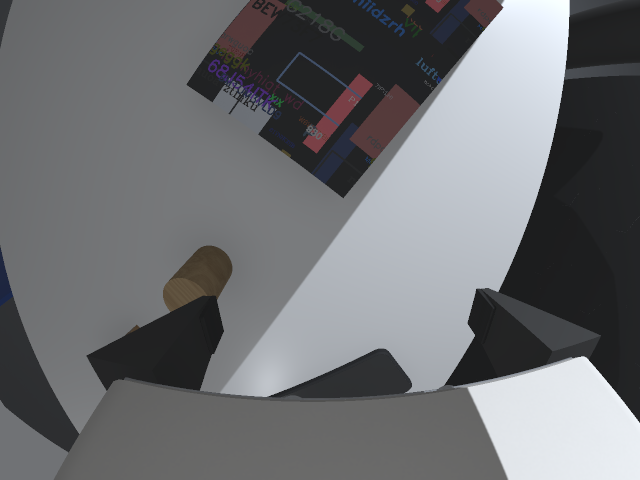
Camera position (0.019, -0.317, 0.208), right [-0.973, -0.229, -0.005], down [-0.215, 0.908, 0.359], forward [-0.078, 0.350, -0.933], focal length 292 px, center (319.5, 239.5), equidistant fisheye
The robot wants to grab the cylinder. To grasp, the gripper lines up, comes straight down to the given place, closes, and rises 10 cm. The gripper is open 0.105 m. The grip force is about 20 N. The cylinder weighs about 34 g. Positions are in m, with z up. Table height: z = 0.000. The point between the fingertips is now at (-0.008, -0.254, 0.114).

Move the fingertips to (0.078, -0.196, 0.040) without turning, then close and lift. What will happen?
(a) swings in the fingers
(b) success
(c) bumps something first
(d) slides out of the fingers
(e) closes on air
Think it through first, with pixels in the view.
Open fingertips: (142, 288) and (272, 292)
Their height above the table: 0.040 m
Way in: clear.
The fingers overlap it by 0.016 m from their tips.
Width at the pads: 0.035 m
Once gripped, the pads press on it head-on.
Weight: about 34 g
Center of mass: (200, 281), 0.001 m horizontally from the middle of where it's gripped
The pads can hold that.
Answer: b

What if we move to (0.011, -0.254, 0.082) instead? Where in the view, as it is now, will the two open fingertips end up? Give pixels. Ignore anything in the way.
(204, 268) and (413, 265)

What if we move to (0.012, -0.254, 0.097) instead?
(193, 281) and (421, 279)

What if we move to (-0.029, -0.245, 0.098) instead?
(273, 319) and (482, 309)

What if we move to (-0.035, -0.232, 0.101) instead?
(281, 345) and (481, 332)
